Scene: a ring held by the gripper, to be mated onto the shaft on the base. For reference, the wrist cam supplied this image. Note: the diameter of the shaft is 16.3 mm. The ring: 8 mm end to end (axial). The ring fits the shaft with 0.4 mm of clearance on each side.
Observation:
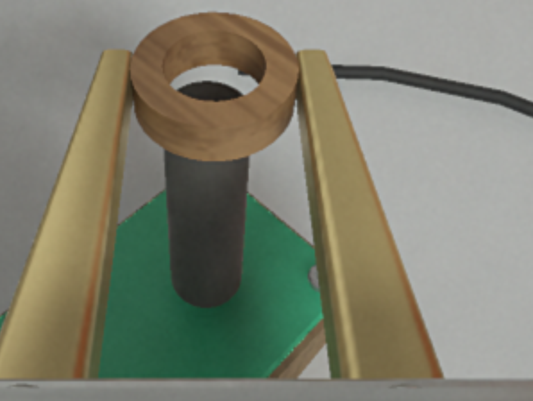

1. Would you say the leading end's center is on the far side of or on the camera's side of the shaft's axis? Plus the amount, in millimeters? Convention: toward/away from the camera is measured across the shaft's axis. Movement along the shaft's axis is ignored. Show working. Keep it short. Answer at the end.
Leading end at [214, 99], shaft at [207, 107]
Gap along the axis ≈ 4.3 mm
Pushed straight on, it lands at [213, 116]
Its miss has a component of 8.8 px towards the camera
Scale that way ≈ 4.23 px/mm
Offset = 8.8 / 4.23 = 2.1 mm
Answer: camera's side, 2.1 mm
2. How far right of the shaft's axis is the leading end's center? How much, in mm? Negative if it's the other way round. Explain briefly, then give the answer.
Leading end at [214, 99], shaft at [207, 107]
Gap along the axis ≈ 4.3 mm
Pushed straight on, it lands at [213, 116]
Its miss has a component of 6.9 px right
Scale that way ≈ 5.67 px/mm
Offset = 6.9 / 5.67 = 1.2 mm
Answer: +1.2
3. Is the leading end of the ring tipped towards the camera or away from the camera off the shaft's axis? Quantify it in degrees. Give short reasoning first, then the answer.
Leading end at [214, 99]
10 mm back along its center line: [214, 55]
If it were straight, that would be at [214, 56]
The difference has a component of 0.8 px away from the camera
At about 4.23 px/mm, that's 0.8 / 4.23 = 0.2 mm
Its back end leans asin(0.2 / 10) = 1° that way, so its leading end points towards the camera
Answer: towards, 1°
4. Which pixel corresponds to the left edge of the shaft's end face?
[170, 106]
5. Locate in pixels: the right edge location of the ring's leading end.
[294, 99]
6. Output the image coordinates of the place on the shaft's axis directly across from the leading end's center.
[207, 90]
